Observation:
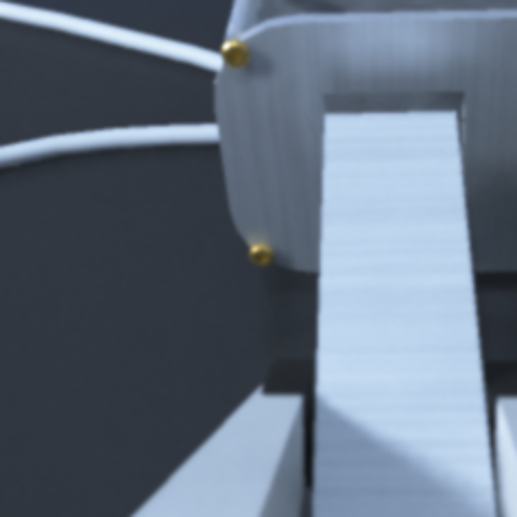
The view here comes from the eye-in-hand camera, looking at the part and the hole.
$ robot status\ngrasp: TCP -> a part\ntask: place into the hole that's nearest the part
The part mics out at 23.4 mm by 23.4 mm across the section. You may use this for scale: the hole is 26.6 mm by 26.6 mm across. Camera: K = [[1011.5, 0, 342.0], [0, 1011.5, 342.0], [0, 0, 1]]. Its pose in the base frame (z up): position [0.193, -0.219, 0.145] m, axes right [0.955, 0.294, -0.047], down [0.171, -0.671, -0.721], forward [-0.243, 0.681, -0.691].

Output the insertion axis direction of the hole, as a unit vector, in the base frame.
[-0.25, 0.97, 0.00]
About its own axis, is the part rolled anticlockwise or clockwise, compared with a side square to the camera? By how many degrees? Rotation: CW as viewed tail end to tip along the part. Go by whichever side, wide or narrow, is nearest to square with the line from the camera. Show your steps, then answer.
Across its tip, its midline runs from (328, 165) to (452, 162)
Square to the camera, that would run from (328, 166) to (452, 160)
So it's rolled about 1° clockwise
Answer: clockwise, 1 deg
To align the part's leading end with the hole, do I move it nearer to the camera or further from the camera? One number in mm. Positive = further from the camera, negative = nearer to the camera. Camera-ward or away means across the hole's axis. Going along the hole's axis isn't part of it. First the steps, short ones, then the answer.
Tip at (390, 163), hole at (394, 153)
Gap along the axis ≈ 7.9 mm
Pushed straight in, it lands at (390, 140)
Its miss has a component of 12.5 px nearer to the camera
Scale that way ≈ 4.39 px/mm
Offset = 12.5 / 4.39 = 2.8 mm
Answer: +2.8
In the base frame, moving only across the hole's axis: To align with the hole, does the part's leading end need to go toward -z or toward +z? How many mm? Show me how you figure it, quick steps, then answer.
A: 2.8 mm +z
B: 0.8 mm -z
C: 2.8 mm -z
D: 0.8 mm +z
Move to the right ≈ 0.7 mm, along [0.97, 0.25, -0.03]
Move further from the camera ≈ 2.8 mm, along [-0.03, -0.01, -1.00]
z: 0.7 × -0.03 + 2.8 × -1.0 = -2.8 mm
Answer: C
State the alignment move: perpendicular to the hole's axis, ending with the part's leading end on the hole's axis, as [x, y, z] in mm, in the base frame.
[0.6, 0.2, -2.9]
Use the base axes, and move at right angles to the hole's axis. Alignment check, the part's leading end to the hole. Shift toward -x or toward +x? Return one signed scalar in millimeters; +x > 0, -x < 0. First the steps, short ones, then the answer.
Move to the right ≈ 0.7 mm, along [0.97, 0.25, -0.03]
Move further from the camera ≈ 2.8 mm, along [-0.03, -0.01, -1.00]
x: 0.7 × 0.97 + 2.8 × -0.03 = 0.6 mm
Answer: +0.6
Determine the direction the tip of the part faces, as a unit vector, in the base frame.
[-0.28, 0.95, 0.12]
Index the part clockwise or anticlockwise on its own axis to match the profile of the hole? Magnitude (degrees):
anticlockwise, 1 deg
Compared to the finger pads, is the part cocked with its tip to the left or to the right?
left
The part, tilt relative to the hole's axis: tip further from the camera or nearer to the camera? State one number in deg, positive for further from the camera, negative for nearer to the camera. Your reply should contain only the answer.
-7
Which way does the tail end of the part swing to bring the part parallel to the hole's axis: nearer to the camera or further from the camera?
nearer
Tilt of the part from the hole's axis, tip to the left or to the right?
left
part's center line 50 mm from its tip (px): (397, 373)
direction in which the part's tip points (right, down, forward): [0.01, -0.77, 0.64]
